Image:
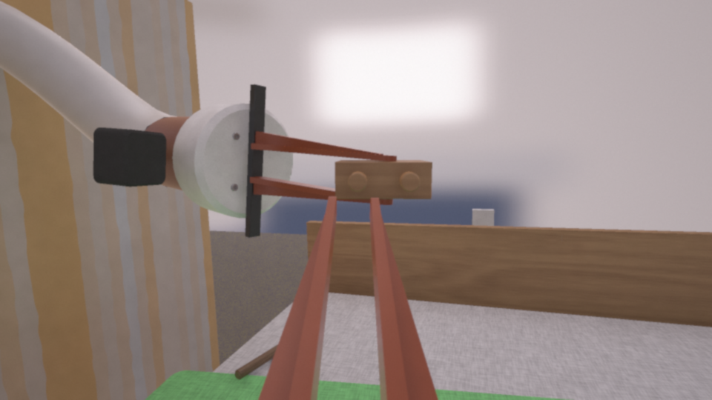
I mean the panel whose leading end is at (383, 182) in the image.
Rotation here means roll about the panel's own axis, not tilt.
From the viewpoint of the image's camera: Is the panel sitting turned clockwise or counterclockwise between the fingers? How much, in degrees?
4° counterclockwise
